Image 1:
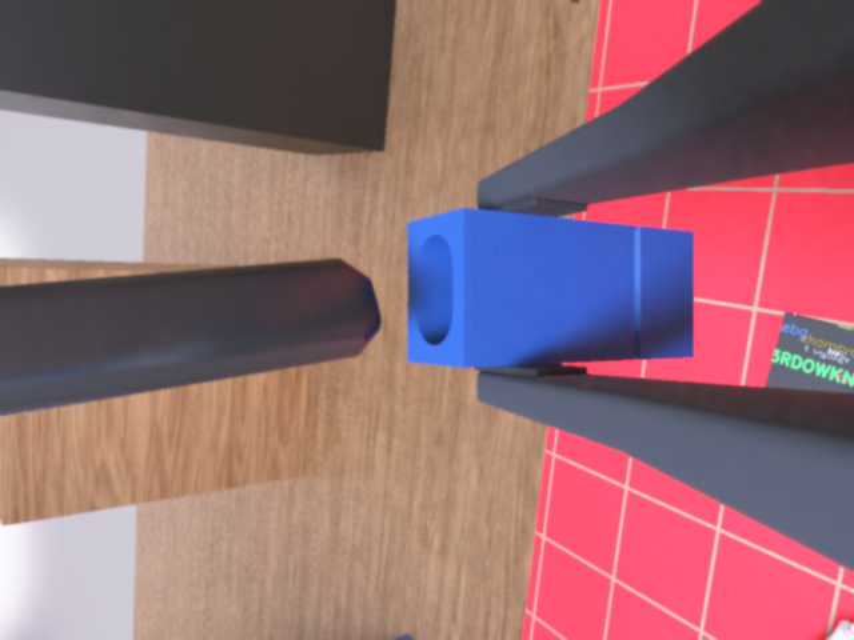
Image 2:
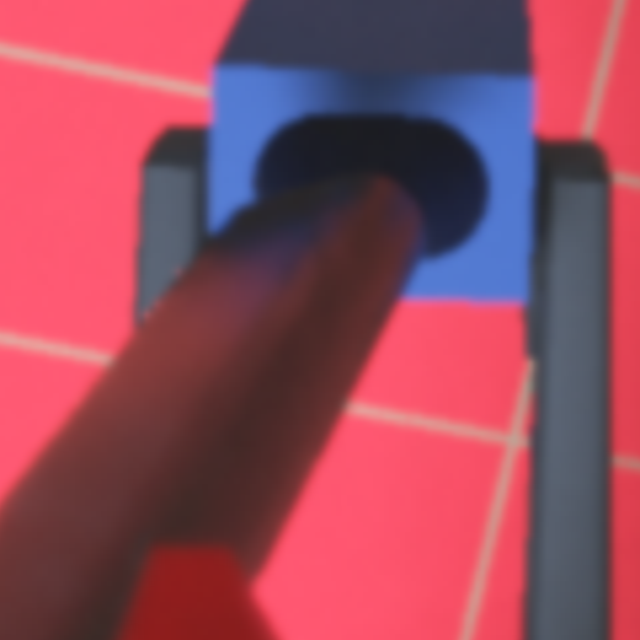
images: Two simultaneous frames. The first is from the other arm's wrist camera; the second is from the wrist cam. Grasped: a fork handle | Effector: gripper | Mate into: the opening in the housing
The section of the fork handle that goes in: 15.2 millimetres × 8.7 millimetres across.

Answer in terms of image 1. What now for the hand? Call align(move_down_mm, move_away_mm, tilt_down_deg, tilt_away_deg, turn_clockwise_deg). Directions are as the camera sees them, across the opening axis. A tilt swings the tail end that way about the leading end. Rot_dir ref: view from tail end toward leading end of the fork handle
align(-2.4, 0.1, -7, 1, 20)

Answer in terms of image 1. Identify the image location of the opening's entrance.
(433, 290)

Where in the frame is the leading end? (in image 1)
(370, 304)

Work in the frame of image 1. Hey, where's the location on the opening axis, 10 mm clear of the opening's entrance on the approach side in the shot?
(377, 288)

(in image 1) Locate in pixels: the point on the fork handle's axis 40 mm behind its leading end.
(72, 341)

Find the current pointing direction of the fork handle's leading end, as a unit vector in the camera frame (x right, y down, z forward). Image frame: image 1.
[0.85, -0.12, 0.51]

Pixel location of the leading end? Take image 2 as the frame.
(328, 230)

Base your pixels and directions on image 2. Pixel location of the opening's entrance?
(371, 187)

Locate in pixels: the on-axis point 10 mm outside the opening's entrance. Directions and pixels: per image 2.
(364, 226)

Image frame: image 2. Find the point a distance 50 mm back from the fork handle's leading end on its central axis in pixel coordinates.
(141, 520)

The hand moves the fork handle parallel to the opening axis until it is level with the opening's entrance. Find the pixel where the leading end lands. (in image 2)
(338, 186)

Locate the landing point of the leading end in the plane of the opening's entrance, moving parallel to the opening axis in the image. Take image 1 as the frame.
(433, 305)
